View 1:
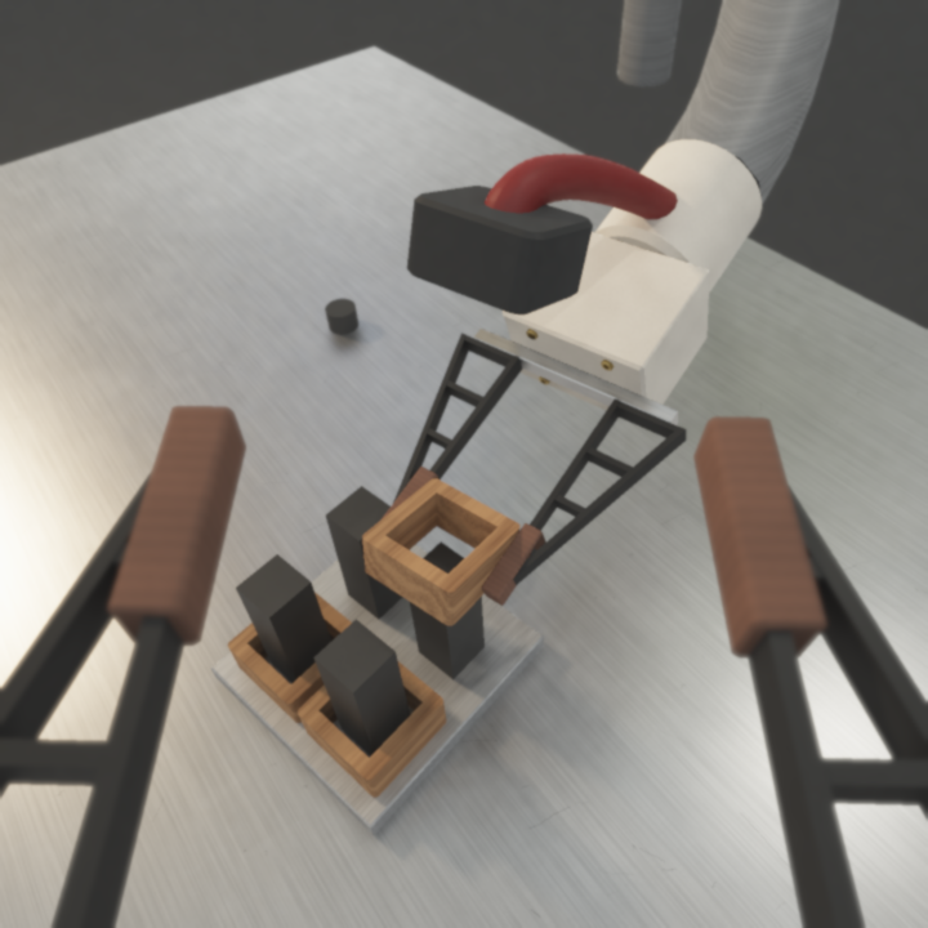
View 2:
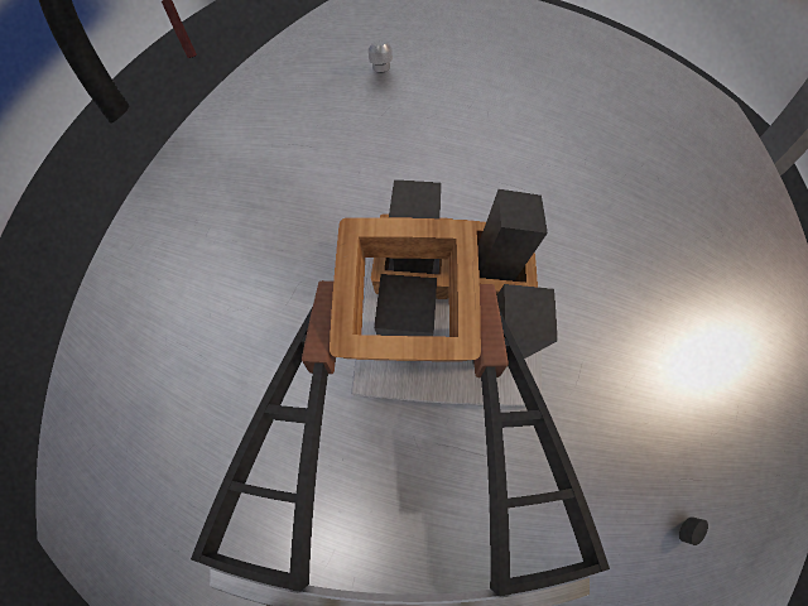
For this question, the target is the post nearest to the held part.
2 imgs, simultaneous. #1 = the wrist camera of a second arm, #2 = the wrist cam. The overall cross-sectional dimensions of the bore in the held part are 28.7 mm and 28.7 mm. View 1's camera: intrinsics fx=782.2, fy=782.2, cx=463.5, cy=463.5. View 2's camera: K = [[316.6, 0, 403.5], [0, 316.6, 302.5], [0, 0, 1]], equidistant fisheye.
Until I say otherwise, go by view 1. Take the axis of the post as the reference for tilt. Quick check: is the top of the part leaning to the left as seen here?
No.

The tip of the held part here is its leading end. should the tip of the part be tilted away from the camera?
yes

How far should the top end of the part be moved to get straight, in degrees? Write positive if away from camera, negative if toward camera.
-6.3°

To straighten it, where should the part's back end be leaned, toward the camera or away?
It should be leaned toward the camera.

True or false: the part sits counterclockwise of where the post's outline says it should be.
True.
